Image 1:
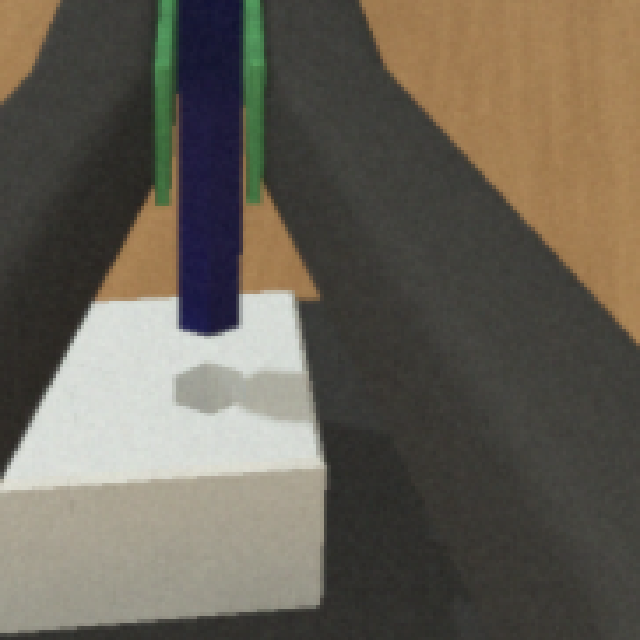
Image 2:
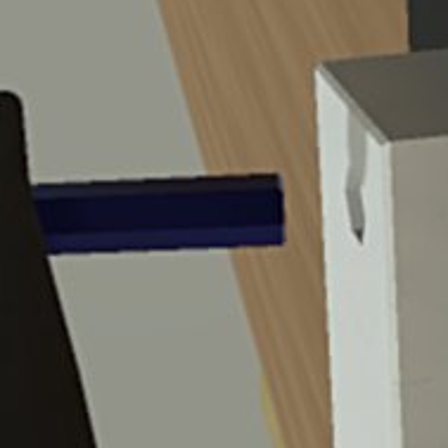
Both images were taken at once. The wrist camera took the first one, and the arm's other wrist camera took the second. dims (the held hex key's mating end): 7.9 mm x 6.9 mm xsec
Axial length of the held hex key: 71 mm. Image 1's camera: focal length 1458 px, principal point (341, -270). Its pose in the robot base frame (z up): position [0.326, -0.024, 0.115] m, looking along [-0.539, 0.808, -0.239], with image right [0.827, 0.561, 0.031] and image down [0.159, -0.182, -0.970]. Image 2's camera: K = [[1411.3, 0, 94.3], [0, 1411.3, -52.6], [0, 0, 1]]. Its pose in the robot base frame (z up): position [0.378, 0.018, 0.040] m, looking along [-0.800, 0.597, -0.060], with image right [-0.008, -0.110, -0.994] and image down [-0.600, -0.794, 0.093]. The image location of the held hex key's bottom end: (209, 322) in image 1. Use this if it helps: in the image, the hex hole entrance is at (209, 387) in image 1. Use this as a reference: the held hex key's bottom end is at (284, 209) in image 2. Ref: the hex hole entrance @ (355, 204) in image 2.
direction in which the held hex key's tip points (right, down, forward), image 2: [0.99, -0.06, -0.09]
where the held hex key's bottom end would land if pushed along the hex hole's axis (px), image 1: (208, 381)
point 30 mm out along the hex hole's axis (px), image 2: (78, 234)
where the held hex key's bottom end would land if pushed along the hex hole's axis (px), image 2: (352, 201)

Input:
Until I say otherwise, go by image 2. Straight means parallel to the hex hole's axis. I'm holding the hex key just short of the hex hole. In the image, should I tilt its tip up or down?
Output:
Up

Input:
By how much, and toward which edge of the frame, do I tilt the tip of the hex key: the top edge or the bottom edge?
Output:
4° toward the top edge
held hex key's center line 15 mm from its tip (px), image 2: (145, 214)
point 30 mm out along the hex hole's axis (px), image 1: (211, 141)
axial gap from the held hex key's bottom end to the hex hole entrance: 0.76 cm

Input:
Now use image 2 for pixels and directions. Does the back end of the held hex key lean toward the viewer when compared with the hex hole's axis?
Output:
no

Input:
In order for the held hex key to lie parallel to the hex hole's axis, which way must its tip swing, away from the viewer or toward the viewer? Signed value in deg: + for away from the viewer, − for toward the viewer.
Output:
8

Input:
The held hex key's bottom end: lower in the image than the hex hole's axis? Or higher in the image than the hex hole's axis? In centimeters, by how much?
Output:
0.04 cm higher
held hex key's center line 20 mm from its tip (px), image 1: (210, 144)
